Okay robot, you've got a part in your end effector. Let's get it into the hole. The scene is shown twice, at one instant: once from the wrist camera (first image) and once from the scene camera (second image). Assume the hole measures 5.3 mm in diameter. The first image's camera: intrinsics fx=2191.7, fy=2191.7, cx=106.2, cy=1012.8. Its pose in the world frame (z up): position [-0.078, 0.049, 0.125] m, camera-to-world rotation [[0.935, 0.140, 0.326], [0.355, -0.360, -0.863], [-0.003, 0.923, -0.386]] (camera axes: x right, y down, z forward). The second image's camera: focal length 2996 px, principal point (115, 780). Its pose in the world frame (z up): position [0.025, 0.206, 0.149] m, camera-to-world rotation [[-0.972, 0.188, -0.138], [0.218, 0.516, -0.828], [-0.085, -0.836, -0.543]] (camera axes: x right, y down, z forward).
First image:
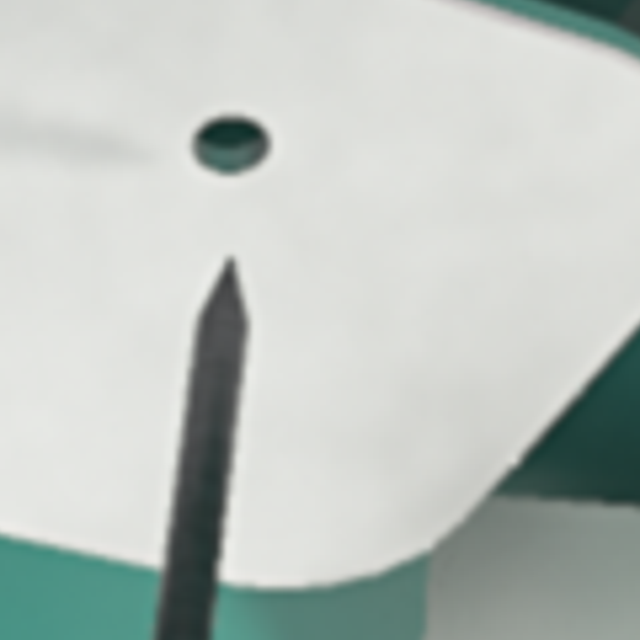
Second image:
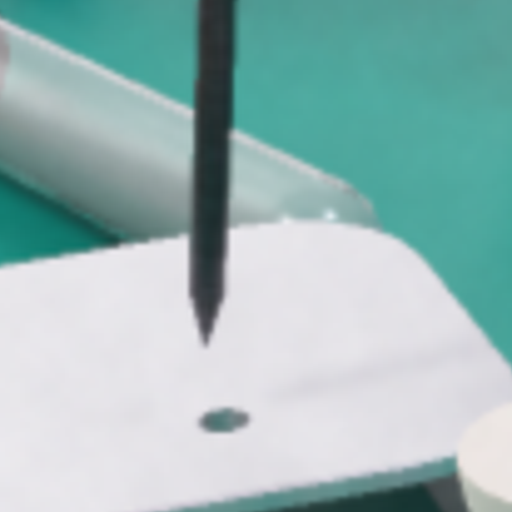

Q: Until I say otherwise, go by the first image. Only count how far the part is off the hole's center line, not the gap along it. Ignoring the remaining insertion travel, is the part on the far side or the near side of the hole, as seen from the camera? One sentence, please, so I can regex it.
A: It is on the far side.

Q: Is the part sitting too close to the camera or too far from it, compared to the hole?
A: Too far

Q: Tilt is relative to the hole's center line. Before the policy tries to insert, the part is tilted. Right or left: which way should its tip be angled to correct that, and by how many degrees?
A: Left, 6.8 degrees

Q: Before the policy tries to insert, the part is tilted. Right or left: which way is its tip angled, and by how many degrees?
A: Right, 6.8 degrees

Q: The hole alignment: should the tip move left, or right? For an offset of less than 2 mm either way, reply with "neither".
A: neither

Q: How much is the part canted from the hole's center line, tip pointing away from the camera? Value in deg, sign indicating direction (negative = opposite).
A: 0.8
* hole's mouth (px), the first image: (230, 145)
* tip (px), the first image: (231, 258)
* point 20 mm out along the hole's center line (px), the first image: (236, 398)
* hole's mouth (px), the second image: (224, 420)
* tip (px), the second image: (205, 345)
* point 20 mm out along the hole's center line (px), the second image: (210, 227)
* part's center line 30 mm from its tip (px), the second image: (216, 36)
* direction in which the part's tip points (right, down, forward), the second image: [-0.02, 0.87, 0.49]
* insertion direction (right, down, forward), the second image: [0.08, 0.84, 0.54]
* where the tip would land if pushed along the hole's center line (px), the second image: (210, 412)
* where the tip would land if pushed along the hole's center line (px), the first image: (229, 172)
